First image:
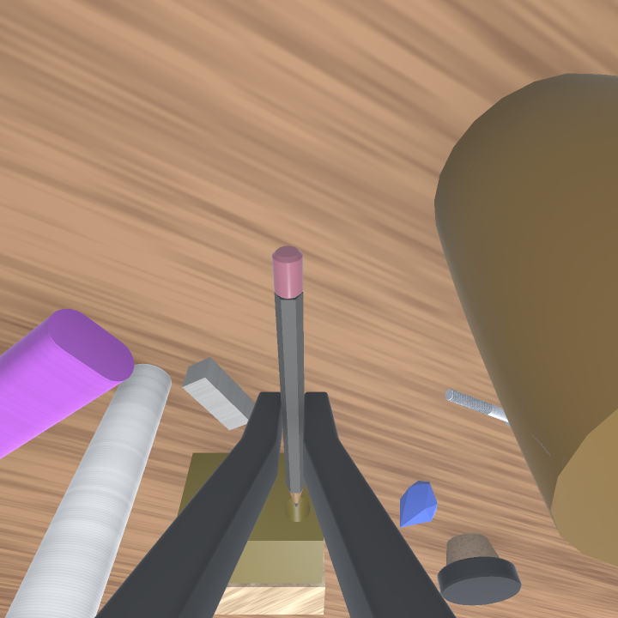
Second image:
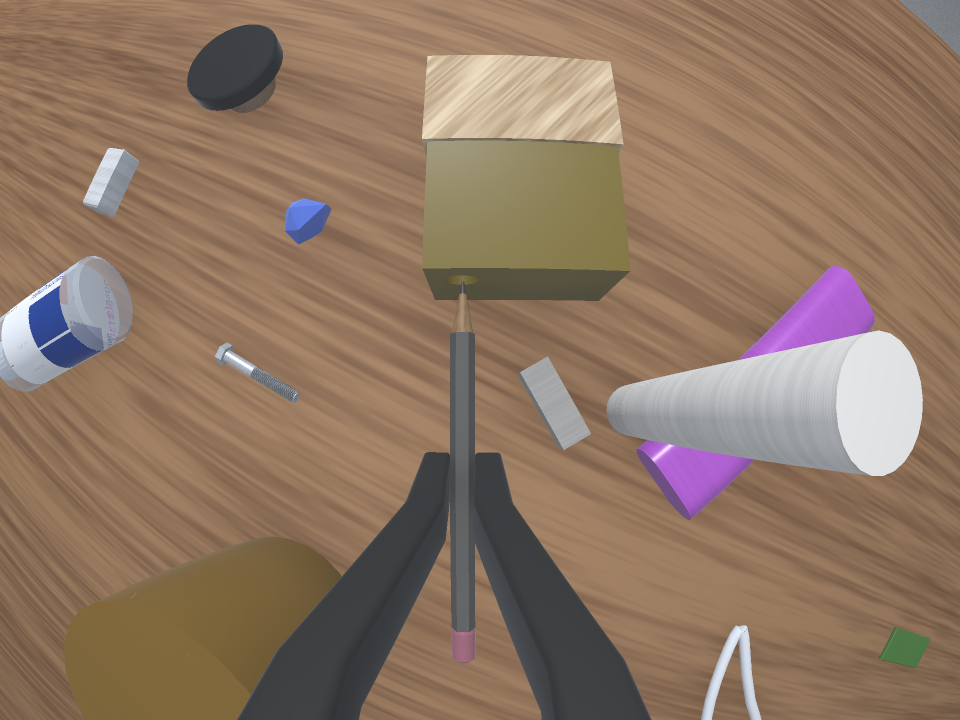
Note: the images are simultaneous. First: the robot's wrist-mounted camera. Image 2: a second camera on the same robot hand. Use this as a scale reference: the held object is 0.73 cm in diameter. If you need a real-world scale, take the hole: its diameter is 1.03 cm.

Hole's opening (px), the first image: (297, 509)
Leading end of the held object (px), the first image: (296, 505)
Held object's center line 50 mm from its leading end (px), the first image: (293, 429)
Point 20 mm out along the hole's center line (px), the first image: (296, 482)
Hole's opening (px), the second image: (461, 280)
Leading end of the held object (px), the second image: (462, 281)
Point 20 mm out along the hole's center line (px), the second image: (461, 346)
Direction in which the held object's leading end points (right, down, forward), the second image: [0.00, -0.99, 0.10]
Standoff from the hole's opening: 0.0 cm
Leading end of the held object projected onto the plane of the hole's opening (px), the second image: (462, 281)
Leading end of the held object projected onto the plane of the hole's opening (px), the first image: (296, 506)

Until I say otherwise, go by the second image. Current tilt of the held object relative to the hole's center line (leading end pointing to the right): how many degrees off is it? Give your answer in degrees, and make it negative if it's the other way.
0

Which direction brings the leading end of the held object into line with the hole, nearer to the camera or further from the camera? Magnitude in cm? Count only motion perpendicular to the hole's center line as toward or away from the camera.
Nearer, 0.1 cm

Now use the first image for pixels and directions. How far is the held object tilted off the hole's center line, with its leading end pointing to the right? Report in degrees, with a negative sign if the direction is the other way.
0

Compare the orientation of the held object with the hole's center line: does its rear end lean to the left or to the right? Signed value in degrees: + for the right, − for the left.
0

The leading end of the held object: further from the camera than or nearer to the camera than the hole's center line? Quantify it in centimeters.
Further, 0.1 cm
